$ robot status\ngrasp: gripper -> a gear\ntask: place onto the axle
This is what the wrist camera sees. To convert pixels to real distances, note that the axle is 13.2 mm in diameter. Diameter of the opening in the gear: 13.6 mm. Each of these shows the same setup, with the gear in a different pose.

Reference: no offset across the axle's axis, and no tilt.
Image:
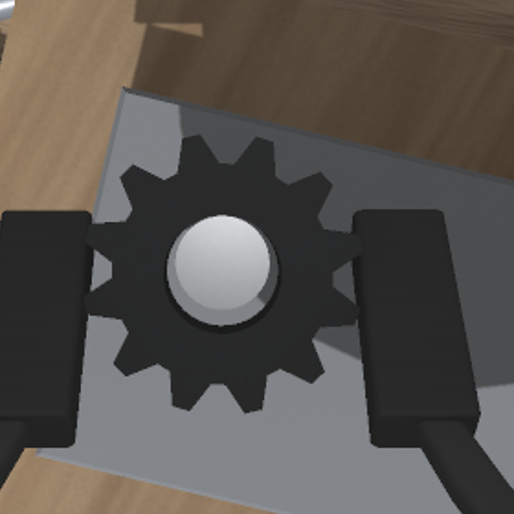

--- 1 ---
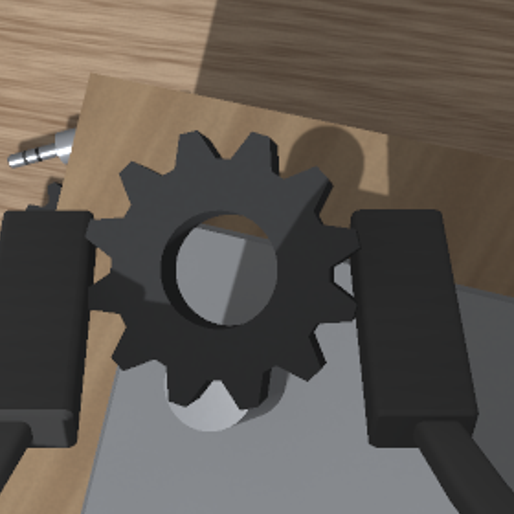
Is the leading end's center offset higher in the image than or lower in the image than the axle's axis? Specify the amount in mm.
Higher, 15.0 mm
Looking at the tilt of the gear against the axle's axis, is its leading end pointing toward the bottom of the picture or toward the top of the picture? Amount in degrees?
Up, 3°
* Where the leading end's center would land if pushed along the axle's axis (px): (261, 278)

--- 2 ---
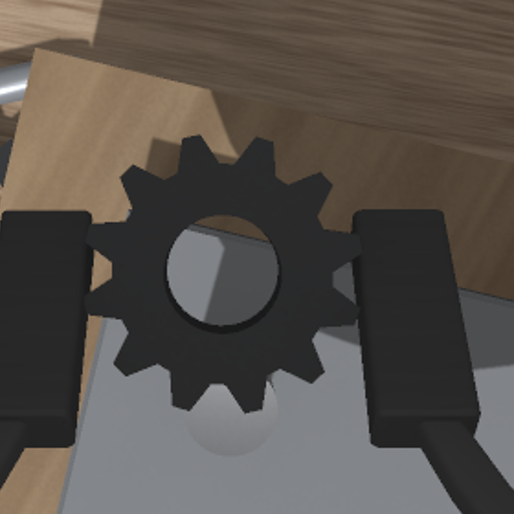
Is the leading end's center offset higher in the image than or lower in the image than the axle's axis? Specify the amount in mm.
Higher, 20.4 mm
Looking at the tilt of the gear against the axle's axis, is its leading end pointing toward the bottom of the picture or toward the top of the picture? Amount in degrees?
0°
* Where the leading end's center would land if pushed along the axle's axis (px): (222, 262)
